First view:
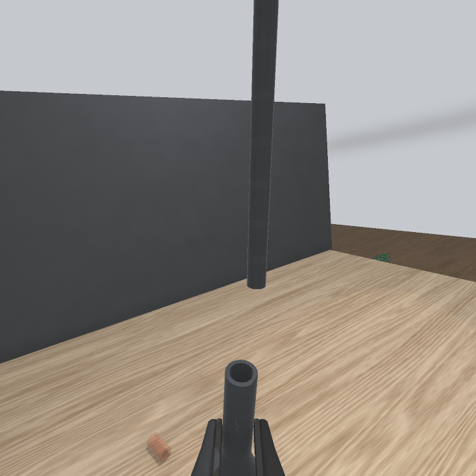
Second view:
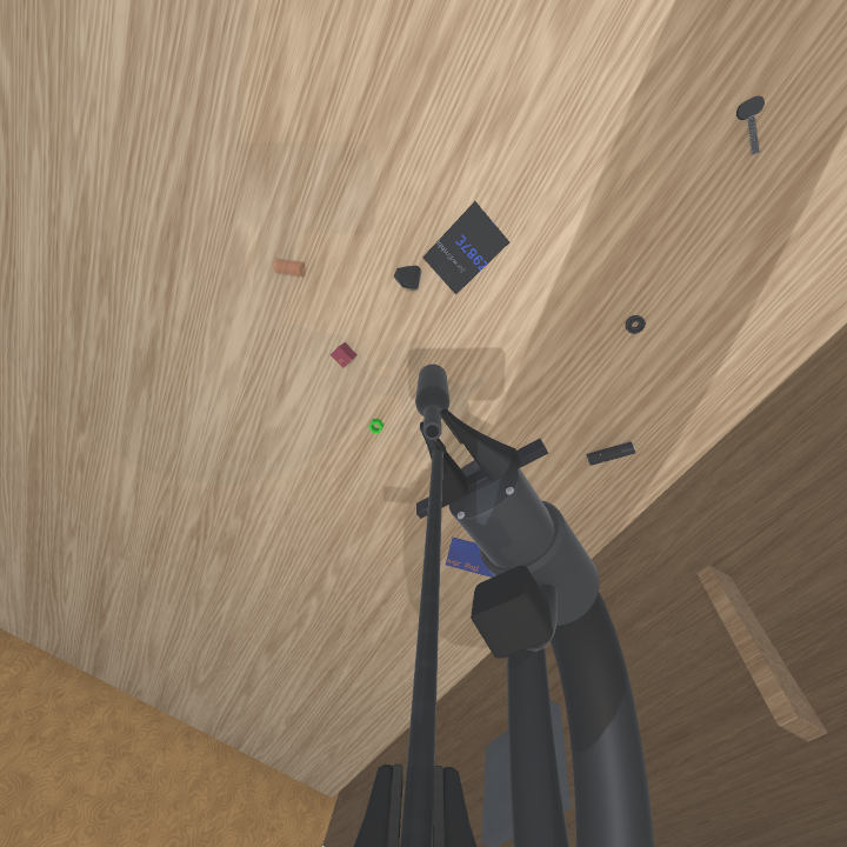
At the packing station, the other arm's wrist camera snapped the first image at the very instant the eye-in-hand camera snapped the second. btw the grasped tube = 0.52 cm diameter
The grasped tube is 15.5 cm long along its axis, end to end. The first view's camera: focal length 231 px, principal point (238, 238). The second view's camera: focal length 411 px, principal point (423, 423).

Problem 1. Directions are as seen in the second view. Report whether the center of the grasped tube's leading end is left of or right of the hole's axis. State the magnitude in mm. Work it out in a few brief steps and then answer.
Tip at (437, 454), hole at (432, 431)
Gap along the axis ≈ 30.1 mm
Pushed straight in, it lands at (437, 430)
Its miss has a component of 4.8 px right
Scale that way ≈ 1.83 px/mm
Offset = 4.8 / 1.83 = 2.6 mm
So: 2.6 mm right
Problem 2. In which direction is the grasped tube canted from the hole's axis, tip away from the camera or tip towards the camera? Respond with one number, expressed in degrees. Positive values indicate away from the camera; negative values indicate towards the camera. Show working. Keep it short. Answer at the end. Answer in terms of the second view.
Tip at (437, 454)
50 mm back along its center line: (434, 514)
If it were straight, that would be at (439, 512)
The difference has a component of 1.8 px away from the camera
At about 2.35 px/mm, that's 1.8 / 2.35 = 0.8 mm
Its rear end leans asin(0.8 / 50) = 1° that way, so its tip points towards the camera
So: -1
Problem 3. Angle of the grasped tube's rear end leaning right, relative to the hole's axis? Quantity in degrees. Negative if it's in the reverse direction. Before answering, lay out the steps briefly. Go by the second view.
Tip at (437, 454)
50 mm back along its center line: (434, 514)
If it were straight, that would be at (439, 512)
The difference has a component of 4.8 px left
At about 2.75 px/mm, that's 4.8 / 2.75 = 1.7 mm
Its rear end leans asin(1.7 / 50) = 2° that way, so its tip points right
So: -2
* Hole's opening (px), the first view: (241, 372)
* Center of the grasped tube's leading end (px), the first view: (256, 285)
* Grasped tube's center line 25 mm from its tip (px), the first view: (259, 191)
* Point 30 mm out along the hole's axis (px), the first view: (247, 283)
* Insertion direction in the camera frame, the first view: [-0.05, 0.97, 0.25]
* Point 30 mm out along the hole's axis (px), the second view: (432, 454)
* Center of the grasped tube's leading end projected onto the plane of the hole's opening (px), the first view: (249, 375)
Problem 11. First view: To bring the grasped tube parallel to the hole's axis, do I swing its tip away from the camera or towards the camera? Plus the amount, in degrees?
0°
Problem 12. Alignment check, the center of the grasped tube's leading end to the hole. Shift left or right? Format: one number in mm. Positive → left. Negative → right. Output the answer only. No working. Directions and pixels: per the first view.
2.5
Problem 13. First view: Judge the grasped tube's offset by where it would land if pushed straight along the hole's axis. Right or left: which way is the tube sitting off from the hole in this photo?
right
